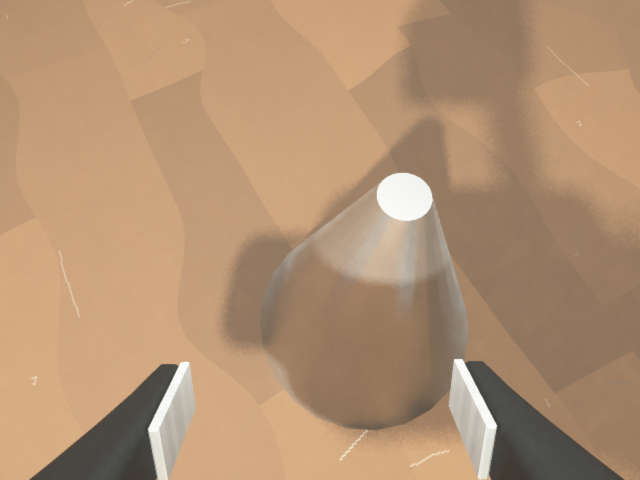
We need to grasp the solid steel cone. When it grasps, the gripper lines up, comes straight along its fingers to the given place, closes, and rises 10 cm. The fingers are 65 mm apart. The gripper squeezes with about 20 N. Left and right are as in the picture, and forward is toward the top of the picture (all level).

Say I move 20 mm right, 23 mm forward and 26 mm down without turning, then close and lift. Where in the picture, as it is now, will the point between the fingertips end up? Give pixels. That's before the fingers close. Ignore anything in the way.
(382, 319)

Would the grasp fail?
Yes.

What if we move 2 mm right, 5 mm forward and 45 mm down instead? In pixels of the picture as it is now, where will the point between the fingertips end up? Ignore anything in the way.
(328, 383)

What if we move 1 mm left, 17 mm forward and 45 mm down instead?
(318, 348)

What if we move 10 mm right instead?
(360, 384)
